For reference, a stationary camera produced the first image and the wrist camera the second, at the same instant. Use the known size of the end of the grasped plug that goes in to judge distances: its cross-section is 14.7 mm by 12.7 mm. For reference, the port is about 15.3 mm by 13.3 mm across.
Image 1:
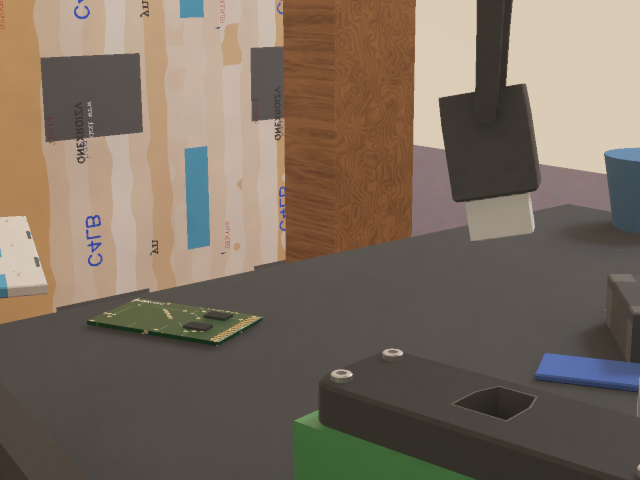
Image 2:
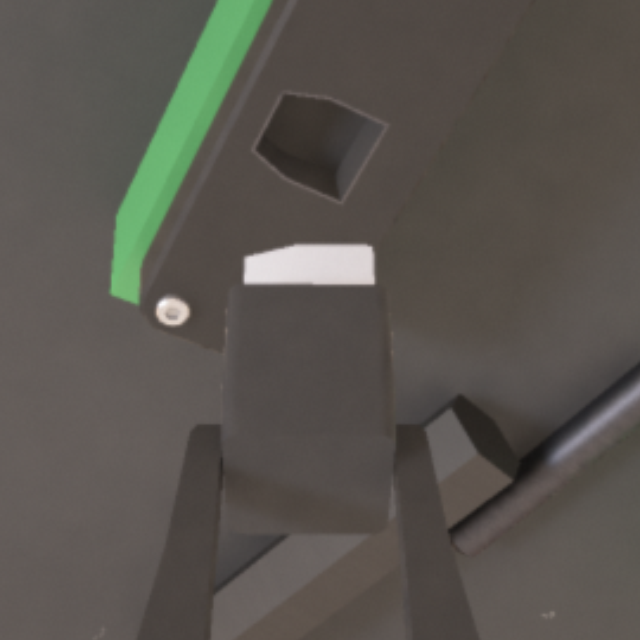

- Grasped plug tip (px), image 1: [504, 233]

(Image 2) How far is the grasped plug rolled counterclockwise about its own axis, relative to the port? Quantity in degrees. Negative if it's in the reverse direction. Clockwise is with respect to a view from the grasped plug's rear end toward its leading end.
28

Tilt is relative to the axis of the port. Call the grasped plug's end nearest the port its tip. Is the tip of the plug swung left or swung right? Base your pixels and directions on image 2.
It's swung right.

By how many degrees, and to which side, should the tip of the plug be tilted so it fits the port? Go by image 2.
6° to the left
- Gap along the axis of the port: 36.3 mm
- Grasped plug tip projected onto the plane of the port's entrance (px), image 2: [286, 146]
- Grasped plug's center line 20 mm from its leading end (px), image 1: [490, 139]
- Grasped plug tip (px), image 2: [308, 284]
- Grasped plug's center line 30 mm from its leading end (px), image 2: [308, 485]

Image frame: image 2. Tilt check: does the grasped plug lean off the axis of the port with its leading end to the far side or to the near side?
Near side

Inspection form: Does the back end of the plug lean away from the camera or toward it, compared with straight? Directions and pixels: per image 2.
The back end leans 10° away from the camera.
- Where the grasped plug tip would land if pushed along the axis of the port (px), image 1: [498, 394]
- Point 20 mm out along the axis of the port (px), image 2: [330, 212]
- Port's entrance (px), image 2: [316, 143]
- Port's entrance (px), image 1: [498, 401]
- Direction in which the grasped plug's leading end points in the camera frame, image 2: [0.00, -0.77, 0.64]
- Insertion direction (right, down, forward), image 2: [-0.08, -0.63, 0.77]
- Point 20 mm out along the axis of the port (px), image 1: [501, 312]
